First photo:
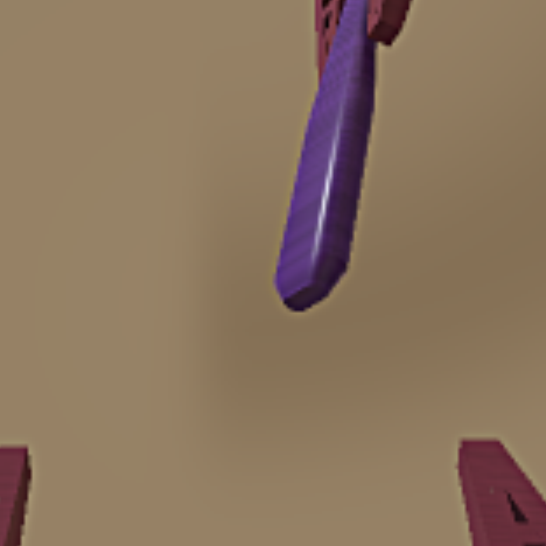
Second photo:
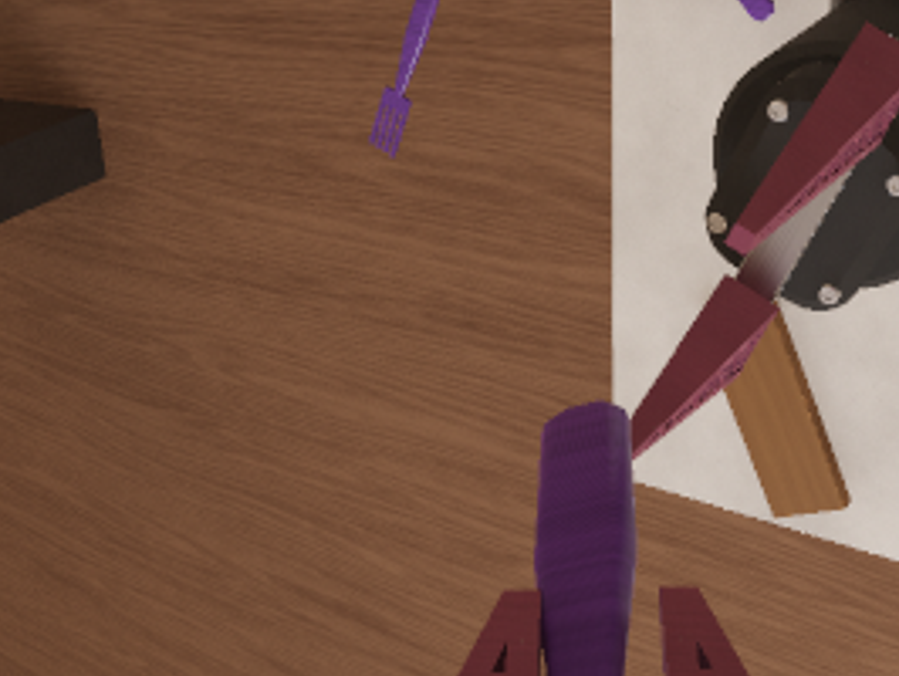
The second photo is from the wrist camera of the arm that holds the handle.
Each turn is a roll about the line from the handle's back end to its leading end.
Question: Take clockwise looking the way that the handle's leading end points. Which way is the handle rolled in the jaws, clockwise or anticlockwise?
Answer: anticlockwise
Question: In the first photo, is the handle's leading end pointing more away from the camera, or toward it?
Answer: toward
